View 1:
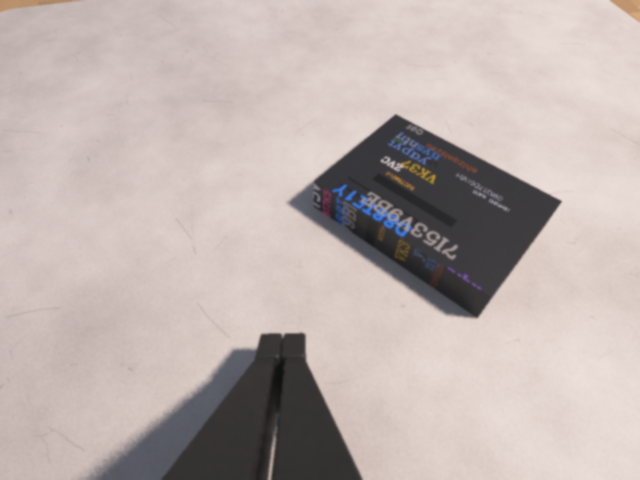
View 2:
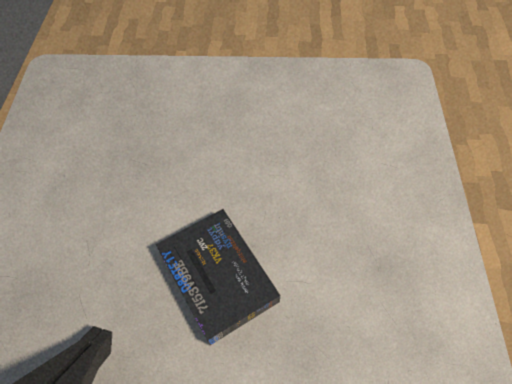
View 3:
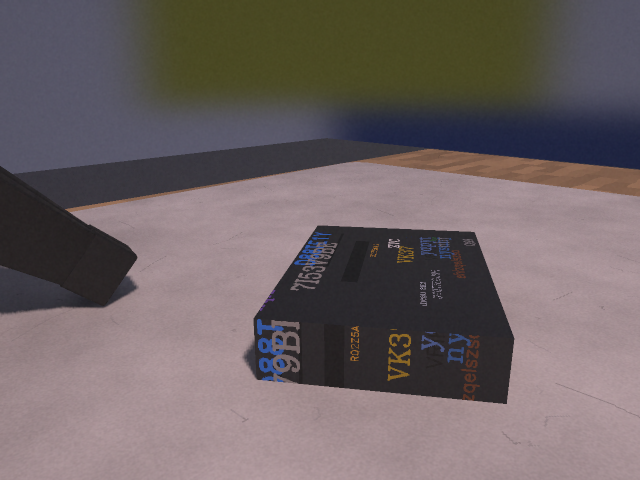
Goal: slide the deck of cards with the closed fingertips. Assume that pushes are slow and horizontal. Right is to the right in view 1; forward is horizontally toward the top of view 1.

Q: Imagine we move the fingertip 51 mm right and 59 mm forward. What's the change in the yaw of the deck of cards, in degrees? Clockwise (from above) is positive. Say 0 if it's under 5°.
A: 0
